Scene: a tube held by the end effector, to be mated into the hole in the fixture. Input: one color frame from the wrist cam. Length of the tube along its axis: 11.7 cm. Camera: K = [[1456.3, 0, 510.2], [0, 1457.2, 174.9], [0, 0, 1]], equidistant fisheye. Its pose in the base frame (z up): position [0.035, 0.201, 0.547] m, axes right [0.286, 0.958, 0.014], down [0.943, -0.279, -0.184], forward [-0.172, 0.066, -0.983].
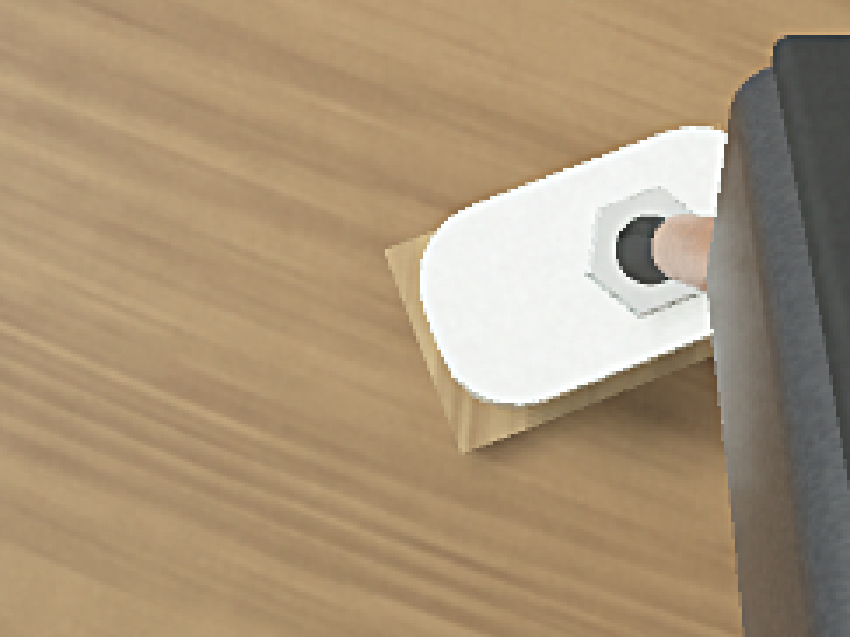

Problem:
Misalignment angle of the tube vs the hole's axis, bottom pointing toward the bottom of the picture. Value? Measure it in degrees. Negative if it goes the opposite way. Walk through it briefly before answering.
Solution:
Bottom at [685, 247]
10 mm back along its center line: [698, 250]
If it were straight, that would be at [697, 235]
The difference has a component of 15.2 px toward the bottom of the picture
At about 8.75 px/mm, that's 15.2 / 8.75 = 1.7 mm
Its top leans asin(1.7 / 10) = 10° that way, so its bottom points toward the top of the picture
Answer: -10
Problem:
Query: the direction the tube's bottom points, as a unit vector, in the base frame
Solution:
[-0.17, 0.04, -0.98]
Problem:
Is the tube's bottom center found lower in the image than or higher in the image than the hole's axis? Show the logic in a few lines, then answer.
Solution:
Bottom at [685, 247], hole at [650, 249]
Gap along the axis ≈ 28.9 mm
Pushed straight in, it lands at [658, 275]
Its miss has a component of 25.7 px toward the bottom of the picture
Scale that way ≈ 7.1 px/mm
Offset = 25.7 / 7.1 = 3.6 mm
Answer: lower
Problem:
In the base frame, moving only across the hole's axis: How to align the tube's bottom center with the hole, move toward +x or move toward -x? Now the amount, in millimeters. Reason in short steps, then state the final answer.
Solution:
Move to the right ≈ -1.0 mm, along [0.29, 0.96, 0.00]
Move toward the bottom of the picture ≈ -3.6 mm, along [0.96, -0.29, 0.00]
x: -1.0 × 0.29 + -3.6 × 0.96 = -3.7 mm
Answer: -x, 3.7 mm
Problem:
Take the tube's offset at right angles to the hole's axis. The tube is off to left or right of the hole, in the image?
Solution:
Right
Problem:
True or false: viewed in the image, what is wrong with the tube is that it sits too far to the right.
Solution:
True
